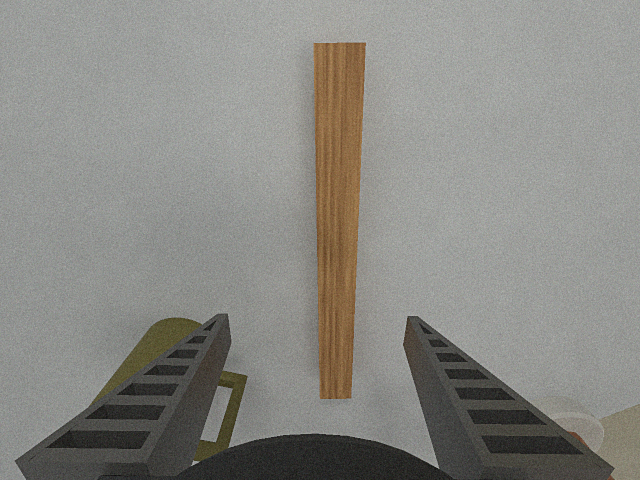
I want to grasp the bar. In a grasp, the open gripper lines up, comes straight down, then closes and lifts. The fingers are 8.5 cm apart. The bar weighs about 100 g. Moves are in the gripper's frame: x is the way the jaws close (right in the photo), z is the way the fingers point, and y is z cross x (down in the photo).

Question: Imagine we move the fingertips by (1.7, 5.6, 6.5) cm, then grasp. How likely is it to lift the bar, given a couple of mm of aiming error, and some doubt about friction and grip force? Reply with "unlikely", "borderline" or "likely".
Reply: unlikely

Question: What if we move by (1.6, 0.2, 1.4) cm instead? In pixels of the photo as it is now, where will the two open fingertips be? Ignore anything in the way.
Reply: (268, 314) and (428, 316)

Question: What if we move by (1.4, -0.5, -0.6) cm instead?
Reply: (255, 329) and (440, 331)

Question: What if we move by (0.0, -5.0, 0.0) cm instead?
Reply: (217, 233) and (420, 236)

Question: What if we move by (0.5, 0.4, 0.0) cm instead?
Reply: (240, 335) and (413, 337)
